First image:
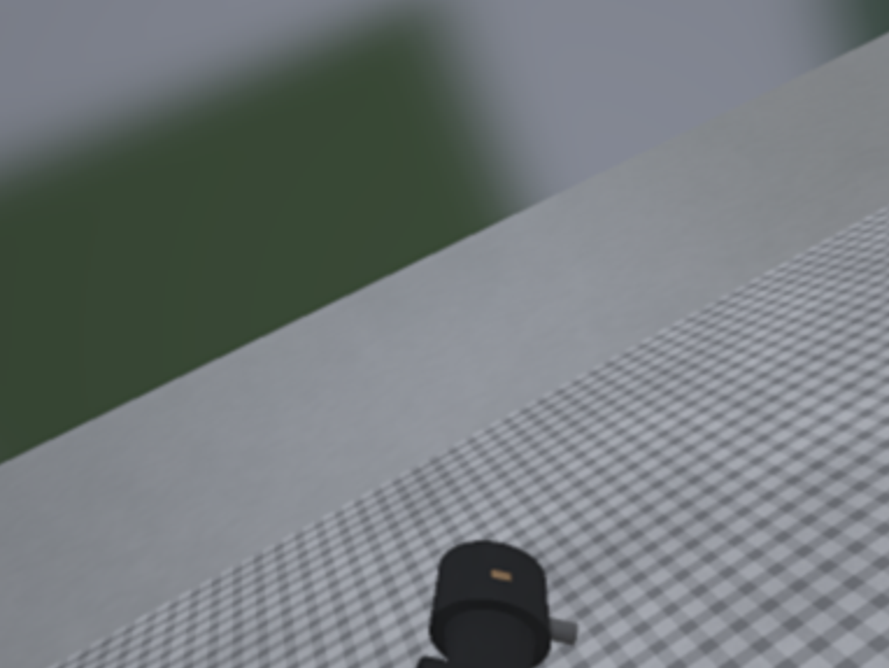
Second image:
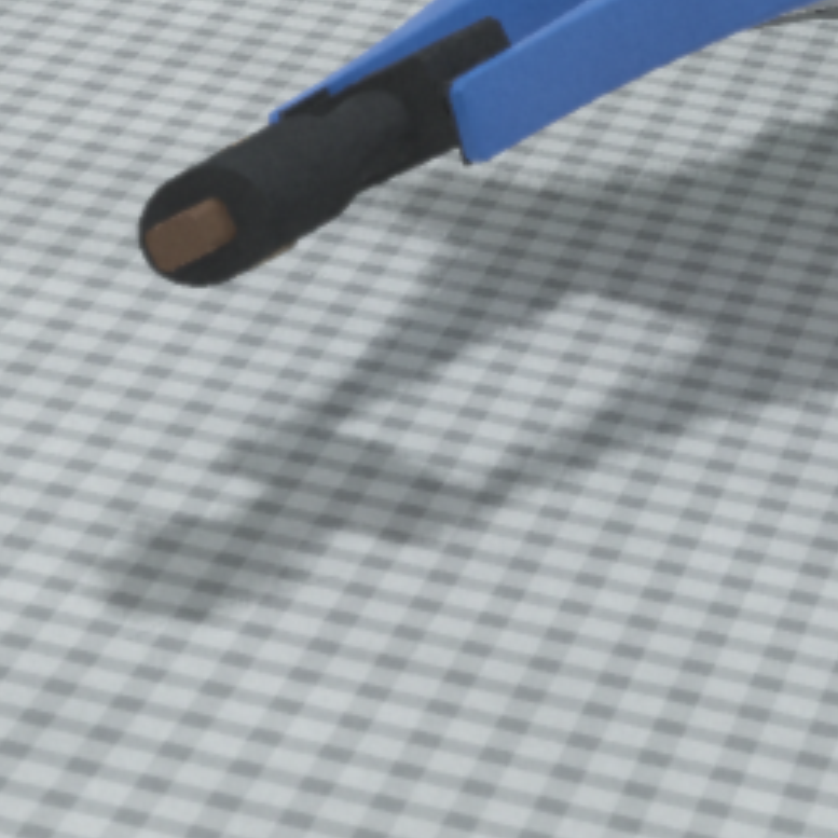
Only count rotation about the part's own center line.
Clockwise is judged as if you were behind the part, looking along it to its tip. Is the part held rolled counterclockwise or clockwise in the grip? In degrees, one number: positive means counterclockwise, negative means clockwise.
-14

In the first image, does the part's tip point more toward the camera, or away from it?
away

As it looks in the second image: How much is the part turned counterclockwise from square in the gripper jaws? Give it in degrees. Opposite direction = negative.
+14
